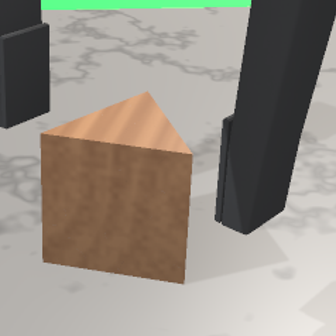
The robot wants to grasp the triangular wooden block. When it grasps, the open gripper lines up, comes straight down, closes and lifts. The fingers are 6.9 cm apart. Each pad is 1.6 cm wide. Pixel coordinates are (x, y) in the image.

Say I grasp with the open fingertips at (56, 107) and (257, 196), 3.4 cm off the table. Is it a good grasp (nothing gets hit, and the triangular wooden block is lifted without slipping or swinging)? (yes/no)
yes
